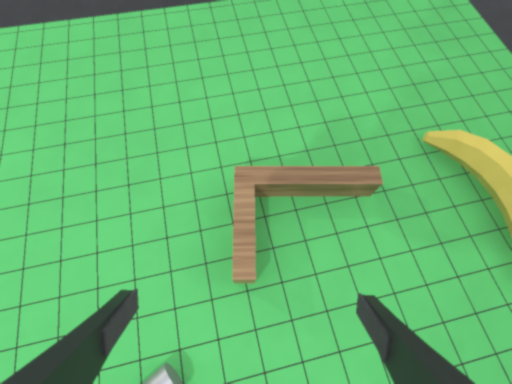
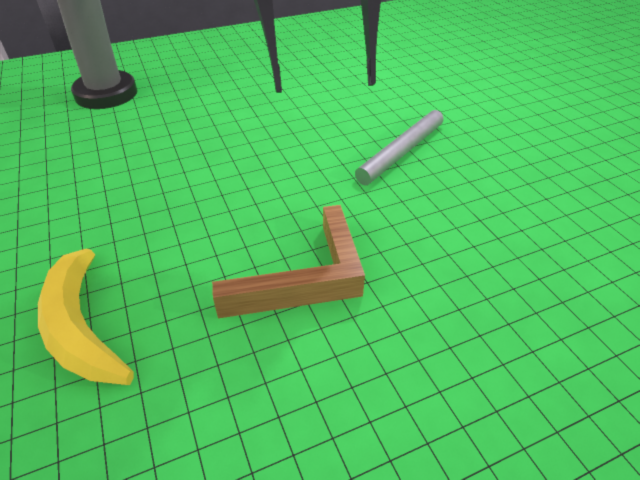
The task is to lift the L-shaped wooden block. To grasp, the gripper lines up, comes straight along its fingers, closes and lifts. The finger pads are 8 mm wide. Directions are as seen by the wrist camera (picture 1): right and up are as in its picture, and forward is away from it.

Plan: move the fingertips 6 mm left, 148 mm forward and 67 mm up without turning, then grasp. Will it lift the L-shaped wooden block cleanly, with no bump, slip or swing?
No.

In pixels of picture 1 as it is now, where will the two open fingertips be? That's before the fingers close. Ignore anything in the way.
[201, 158] and [290, 161]

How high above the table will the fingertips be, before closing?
39 mm

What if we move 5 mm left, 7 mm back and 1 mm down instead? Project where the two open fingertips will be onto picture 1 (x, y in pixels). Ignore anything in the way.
[115, 309] and [349, 314]
